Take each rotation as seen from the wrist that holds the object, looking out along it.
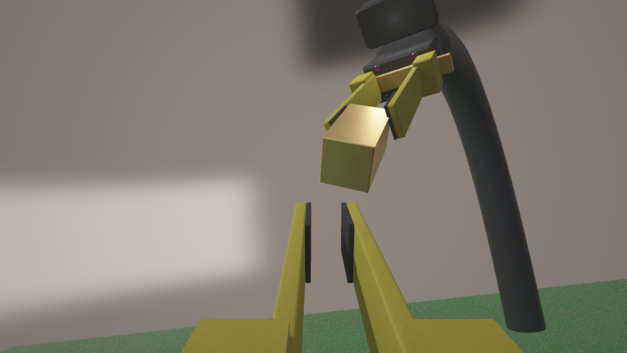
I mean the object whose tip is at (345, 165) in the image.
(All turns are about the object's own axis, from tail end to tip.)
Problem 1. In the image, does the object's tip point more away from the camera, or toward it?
toward
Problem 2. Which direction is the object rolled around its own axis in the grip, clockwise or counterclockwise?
counterclockwise
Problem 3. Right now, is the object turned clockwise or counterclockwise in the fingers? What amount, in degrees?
counterclockwise, 26°
